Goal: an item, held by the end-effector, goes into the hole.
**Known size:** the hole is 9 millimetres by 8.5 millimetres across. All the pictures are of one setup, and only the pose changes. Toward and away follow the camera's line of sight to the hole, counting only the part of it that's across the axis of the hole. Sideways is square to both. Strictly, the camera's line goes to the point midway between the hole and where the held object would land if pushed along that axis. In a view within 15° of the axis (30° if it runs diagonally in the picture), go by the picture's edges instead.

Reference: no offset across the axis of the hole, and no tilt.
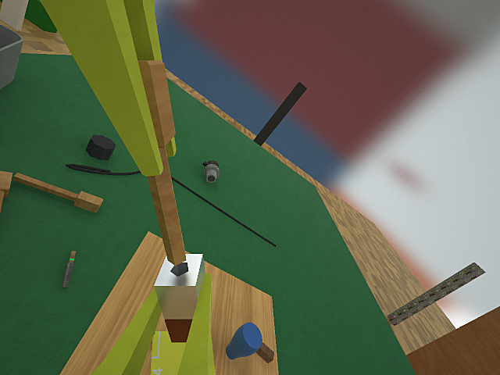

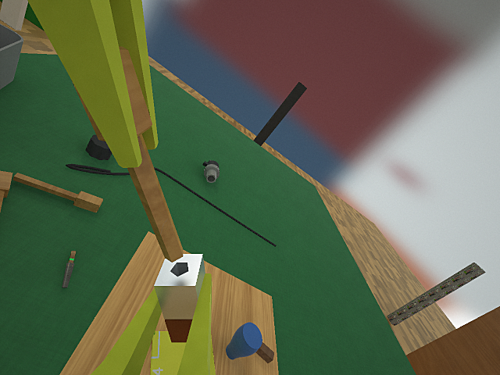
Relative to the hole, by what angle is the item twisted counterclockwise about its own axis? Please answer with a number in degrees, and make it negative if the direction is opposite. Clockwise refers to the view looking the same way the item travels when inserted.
-1
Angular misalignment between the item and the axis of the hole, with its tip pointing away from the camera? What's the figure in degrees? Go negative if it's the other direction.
-3
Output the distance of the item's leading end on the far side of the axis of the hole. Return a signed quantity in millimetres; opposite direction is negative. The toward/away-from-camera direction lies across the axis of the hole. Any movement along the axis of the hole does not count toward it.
-1.2
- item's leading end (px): (174,254)
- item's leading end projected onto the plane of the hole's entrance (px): (178,271)
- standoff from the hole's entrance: 10.9 mm

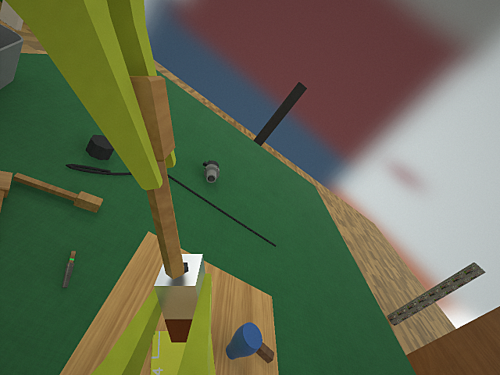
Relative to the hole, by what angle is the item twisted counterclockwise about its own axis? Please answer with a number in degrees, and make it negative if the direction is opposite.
0
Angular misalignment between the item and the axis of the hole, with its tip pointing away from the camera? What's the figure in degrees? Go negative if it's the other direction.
-2
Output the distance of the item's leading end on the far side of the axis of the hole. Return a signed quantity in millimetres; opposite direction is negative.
-3.7
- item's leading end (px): (176,271)
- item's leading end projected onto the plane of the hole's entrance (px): (177,276)
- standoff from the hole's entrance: 3.1 mm

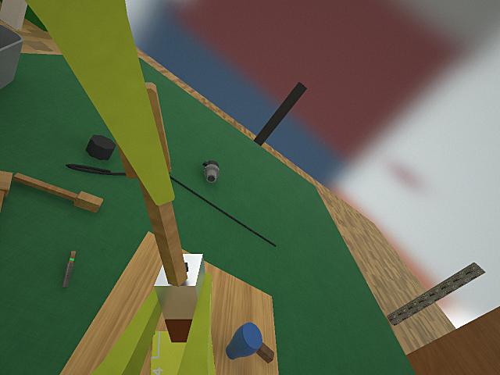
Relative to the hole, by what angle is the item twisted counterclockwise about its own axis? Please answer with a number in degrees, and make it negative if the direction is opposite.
19
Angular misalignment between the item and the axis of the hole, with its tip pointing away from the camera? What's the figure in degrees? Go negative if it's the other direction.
2
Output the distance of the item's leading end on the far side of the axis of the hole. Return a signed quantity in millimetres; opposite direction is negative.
-6.6
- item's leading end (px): (177,278)
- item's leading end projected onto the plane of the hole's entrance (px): (178,280)
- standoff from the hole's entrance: 1.5 mm

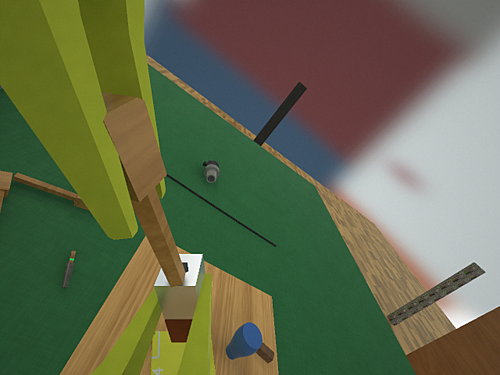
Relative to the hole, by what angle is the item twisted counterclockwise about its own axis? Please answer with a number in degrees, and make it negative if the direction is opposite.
-20
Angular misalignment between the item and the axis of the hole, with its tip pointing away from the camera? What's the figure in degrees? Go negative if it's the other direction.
10
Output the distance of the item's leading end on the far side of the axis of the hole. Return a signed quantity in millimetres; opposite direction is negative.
-5.8
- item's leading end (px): (176,278)
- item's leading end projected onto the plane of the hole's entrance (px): (176,279)
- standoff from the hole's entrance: 1.0 mm

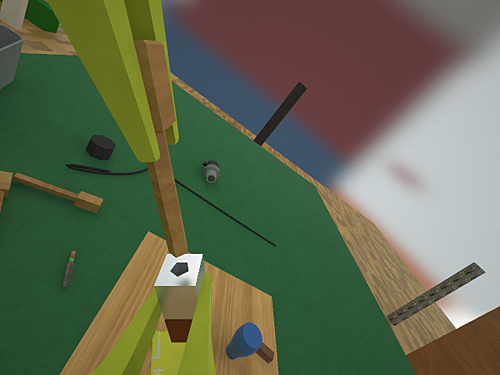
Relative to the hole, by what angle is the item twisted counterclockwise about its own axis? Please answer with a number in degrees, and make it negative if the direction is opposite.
-3
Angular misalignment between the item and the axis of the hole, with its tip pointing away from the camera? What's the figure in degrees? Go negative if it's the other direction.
0
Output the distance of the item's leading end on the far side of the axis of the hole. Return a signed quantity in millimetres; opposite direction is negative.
-0.6
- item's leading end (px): (179,250)
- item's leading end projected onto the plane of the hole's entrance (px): (183,268)
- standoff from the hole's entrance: 12.3 mm

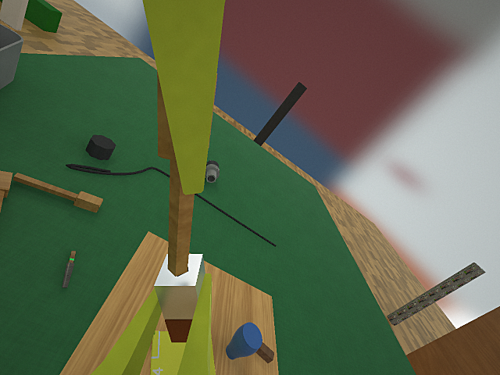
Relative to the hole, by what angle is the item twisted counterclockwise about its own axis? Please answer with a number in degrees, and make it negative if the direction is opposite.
-2
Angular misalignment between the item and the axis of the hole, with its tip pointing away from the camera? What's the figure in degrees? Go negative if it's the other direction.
7
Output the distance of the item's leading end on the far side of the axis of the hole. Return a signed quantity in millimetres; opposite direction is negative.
-6.3
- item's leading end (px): (178,267)
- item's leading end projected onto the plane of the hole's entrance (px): (180,279)
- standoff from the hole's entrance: 7.6 mm

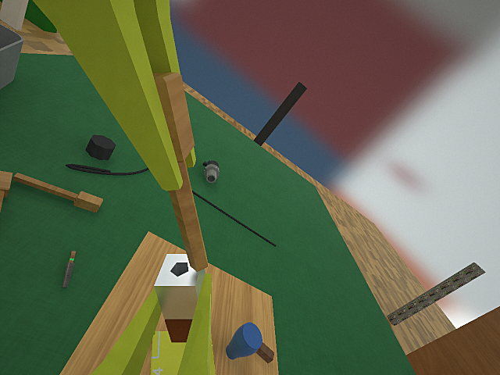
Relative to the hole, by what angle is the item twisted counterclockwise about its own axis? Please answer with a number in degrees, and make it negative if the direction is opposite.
-5
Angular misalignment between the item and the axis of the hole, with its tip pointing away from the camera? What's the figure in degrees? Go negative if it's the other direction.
1
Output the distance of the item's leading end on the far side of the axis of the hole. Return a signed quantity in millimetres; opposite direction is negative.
-3.9
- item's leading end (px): (199,264)
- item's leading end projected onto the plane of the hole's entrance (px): (200,269)
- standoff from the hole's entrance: 3.8 mm
